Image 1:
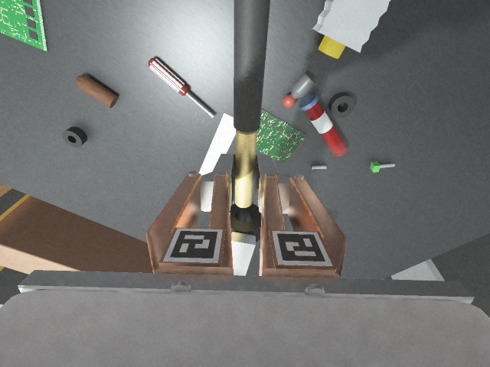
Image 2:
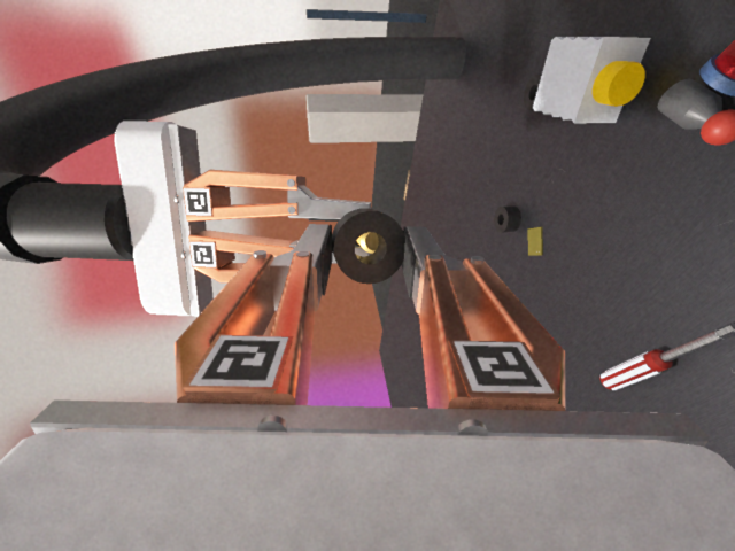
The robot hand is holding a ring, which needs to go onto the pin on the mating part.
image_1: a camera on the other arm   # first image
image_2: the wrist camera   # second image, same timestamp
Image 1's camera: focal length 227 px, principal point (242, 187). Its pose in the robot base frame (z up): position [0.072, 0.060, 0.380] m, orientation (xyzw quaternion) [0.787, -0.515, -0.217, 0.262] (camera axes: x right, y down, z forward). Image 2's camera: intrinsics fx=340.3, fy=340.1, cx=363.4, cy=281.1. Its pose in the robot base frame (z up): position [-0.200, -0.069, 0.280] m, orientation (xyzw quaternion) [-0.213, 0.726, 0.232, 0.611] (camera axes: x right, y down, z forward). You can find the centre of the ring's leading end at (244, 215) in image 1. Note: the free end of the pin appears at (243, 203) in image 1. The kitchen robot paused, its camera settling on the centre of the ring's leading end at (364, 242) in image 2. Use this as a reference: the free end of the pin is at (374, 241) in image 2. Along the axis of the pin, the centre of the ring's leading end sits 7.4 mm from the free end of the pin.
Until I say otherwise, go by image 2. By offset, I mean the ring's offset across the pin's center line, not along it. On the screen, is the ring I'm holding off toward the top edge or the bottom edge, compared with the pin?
top
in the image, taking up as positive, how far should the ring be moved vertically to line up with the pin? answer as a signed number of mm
-1 mm
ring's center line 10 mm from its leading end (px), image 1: (243, 224)
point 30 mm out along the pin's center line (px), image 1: (242, 227)
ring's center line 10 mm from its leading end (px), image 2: (367, 245)
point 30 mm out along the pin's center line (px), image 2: (387, 252)
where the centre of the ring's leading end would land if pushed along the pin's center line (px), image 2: (361, 239)
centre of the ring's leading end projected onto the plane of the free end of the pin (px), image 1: (244, 209)
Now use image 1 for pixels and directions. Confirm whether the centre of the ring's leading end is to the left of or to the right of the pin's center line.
right
